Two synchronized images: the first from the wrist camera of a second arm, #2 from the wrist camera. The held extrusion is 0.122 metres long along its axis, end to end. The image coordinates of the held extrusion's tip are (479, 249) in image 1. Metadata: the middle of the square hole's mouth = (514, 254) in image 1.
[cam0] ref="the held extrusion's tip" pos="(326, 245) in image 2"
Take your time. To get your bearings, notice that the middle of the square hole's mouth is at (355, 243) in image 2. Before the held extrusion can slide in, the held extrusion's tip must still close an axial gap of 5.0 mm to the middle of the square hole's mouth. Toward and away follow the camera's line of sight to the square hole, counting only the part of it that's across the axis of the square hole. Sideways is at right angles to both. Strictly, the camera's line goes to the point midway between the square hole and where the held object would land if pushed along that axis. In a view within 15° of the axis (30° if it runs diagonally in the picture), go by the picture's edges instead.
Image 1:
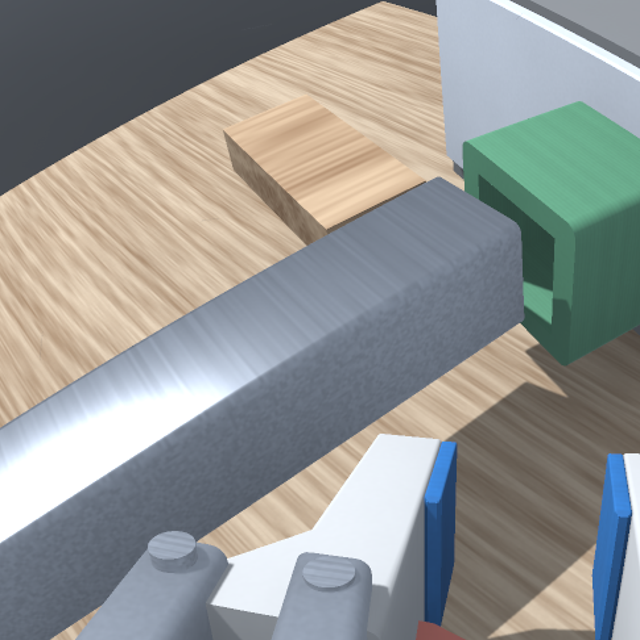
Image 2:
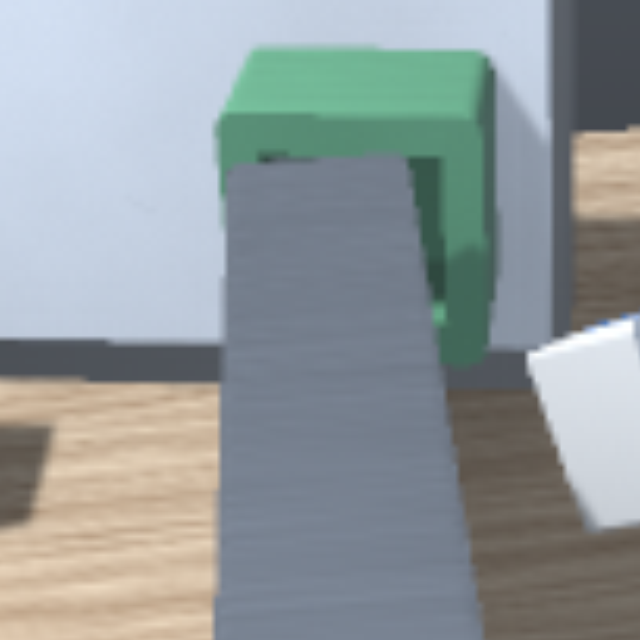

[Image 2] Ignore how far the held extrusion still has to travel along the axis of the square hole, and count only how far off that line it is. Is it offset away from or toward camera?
Toward
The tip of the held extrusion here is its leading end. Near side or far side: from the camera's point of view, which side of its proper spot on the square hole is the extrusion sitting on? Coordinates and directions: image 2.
Near side
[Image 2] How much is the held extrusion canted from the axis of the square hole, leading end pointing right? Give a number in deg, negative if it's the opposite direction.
-8
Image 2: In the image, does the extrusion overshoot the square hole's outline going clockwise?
No.
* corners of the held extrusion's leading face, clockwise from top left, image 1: (434, 173), (520, 225), (524, 324), (446, 268)
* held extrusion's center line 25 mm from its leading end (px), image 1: (351, 326)
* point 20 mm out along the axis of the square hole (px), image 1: (407, 304)
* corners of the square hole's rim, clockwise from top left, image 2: (258, 154), (441, 158), (447, 328), (273, 325)
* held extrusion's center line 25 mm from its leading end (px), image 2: (332, 338)
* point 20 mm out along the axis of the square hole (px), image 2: (334, 315)
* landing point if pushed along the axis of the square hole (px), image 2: (331, 228)
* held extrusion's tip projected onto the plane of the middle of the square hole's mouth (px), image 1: (505, 237)
